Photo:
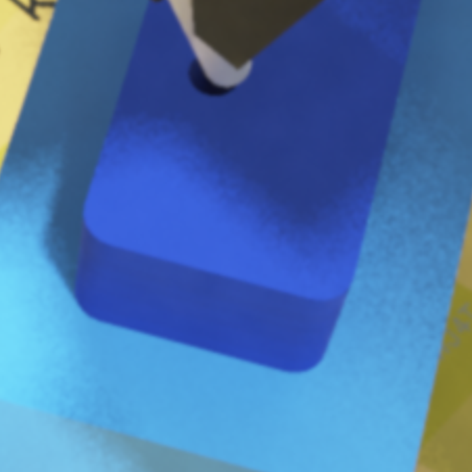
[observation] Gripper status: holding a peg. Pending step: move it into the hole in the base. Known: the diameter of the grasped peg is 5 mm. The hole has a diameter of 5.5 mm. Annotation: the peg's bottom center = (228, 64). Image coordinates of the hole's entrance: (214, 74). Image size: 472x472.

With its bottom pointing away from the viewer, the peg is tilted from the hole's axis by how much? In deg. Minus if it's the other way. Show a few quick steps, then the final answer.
Bottom at (228, 64)
10 mm back along its center line: (215, 37)
If it were straight, that would be at (239, 11)
The difference has a component of 26.5 px toward the viewer
At about 8.29 px/mm, that's 26.5 / 8.29 = 3.2 mm
Its upper end leans asin(3.2 / 10) = 19° that way, so its bottom points away from the viewer
Final answer: 19

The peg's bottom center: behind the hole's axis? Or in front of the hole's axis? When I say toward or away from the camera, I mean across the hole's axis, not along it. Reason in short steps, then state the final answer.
Bottom at (228, 64), hole at (214, 74)
Gap along the axis ≈ 3.3 mm
Pushed straight in, it lands at (224, 81)
Its miss has a component of 4.9 px toward the viewer
Scale that way ≈ 7.94 px/mm
Offset = 4.9 / 7.94 = 0.6 mm
Final answer: in front

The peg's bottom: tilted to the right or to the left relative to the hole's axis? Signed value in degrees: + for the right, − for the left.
10
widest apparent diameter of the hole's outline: 51 px
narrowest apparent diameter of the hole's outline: 43 px
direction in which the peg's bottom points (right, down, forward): [0.20, 0.18, 0.96]
